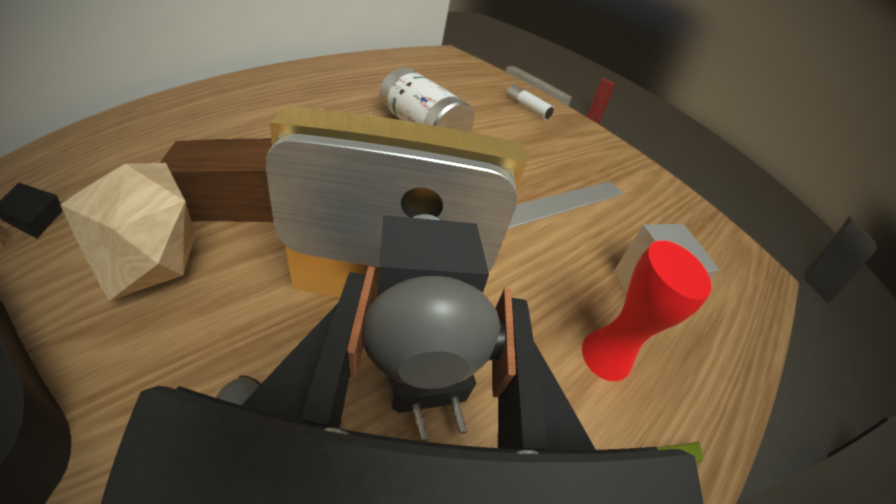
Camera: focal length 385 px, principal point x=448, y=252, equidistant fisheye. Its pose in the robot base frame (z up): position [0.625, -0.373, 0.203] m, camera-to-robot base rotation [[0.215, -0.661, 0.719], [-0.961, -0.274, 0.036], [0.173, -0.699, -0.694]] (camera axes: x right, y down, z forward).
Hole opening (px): x=421, y=204
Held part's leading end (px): x=424, y=231
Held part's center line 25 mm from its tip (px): x=427, y=280
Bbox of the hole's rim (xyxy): [400, 187, 443, 221]
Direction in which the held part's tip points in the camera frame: [-0.09, -0.64, 0.76]
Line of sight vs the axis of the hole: 38°
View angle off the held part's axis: 37°
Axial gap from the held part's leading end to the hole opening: 24.1 mm
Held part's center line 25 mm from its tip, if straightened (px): x=416, y=284
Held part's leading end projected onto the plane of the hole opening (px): x=430, y=192
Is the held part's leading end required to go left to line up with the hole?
Yes
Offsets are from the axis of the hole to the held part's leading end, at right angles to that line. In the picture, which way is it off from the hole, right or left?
right
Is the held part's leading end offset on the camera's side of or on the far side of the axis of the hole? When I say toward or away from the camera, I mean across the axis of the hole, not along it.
Camera's side
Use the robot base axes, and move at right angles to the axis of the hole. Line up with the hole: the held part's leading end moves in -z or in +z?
-z
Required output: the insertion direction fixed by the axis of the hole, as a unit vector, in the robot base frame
[0.99, 0.17, 0.00]
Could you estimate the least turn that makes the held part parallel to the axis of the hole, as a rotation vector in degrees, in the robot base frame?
[1, -5, -7]
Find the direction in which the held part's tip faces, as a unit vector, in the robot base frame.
[0.95, 0.29, -0.10]
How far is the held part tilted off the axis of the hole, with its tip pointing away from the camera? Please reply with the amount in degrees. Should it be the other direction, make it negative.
+6
